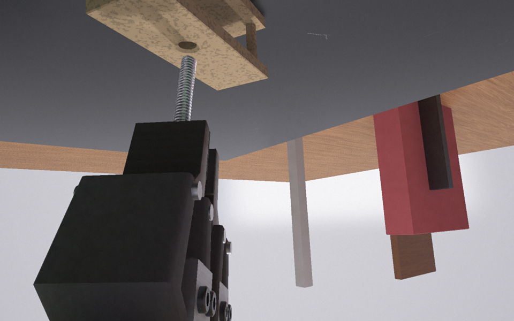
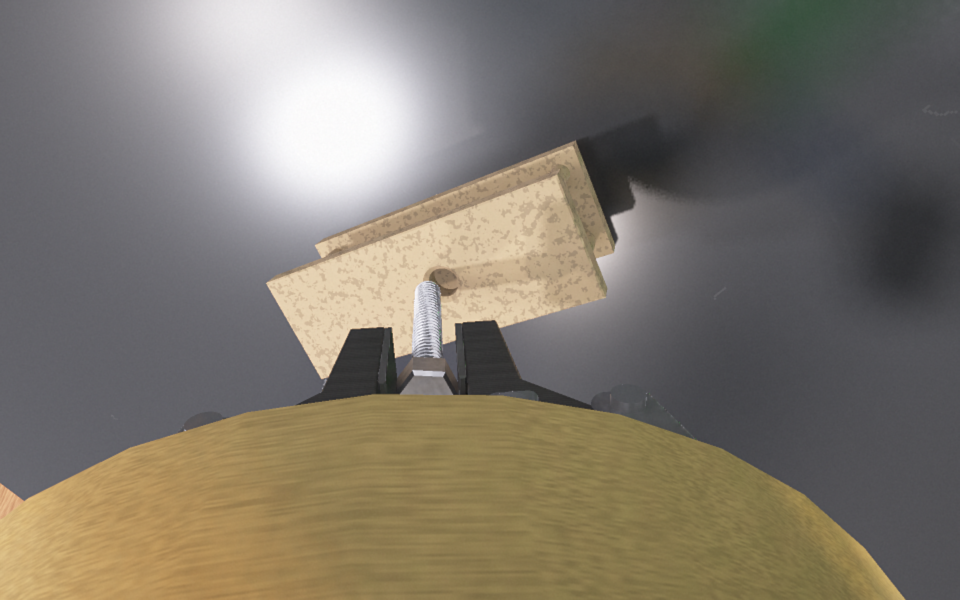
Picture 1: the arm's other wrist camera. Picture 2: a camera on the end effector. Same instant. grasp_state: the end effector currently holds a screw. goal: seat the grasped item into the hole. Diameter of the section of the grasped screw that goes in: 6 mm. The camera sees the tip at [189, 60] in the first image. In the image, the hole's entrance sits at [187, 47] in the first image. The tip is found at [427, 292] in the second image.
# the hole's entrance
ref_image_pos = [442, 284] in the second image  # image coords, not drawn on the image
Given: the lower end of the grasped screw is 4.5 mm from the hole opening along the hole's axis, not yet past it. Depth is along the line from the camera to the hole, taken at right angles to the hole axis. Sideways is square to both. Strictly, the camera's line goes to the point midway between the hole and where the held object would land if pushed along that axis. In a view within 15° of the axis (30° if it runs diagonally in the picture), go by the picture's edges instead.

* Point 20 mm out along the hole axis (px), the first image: [188, 95]
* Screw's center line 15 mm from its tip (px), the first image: [185, 89]
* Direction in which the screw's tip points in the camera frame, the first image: [0.00, -0.88, 0.47]
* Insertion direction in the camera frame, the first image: [-0.05, -0.98, 0.18]
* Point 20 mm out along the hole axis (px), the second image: [413, 324]
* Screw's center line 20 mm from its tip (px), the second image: [427, 332]
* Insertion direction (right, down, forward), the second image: [0.24, -0.43, 0.87]
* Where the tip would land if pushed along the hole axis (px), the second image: [433, 284]
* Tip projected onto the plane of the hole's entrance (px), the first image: [188, 49]
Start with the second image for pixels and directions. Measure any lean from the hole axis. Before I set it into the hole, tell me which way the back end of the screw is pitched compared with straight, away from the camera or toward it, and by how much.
Toward the camera by 12°
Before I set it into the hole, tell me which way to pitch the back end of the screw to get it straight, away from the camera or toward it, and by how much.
Away from the camera by 12°
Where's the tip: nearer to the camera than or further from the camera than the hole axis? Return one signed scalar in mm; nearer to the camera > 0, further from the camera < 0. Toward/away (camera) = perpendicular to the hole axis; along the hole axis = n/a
-1
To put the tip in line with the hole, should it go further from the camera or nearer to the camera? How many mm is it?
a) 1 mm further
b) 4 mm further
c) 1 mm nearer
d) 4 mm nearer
c
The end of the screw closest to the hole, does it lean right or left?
It leans left.
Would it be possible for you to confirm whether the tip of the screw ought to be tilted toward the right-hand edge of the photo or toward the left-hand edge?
It ought to be tilted toward the right-hand edge.
